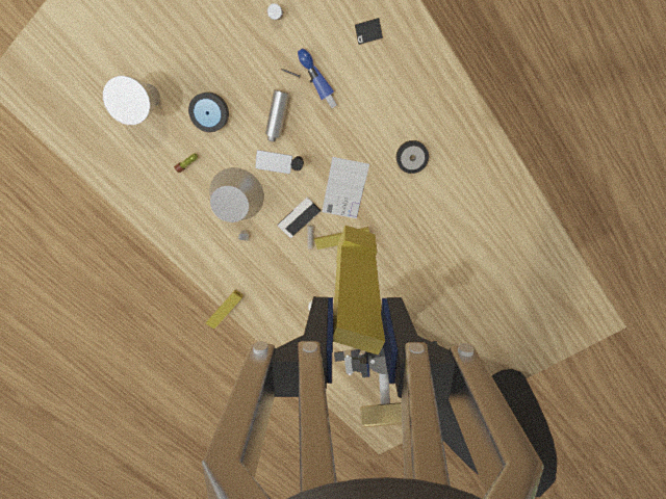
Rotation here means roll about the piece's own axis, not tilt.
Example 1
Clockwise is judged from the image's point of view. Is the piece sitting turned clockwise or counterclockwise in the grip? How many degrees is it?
clockwise, 18 degrees
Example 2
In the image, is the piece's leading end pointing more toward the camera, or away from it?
away
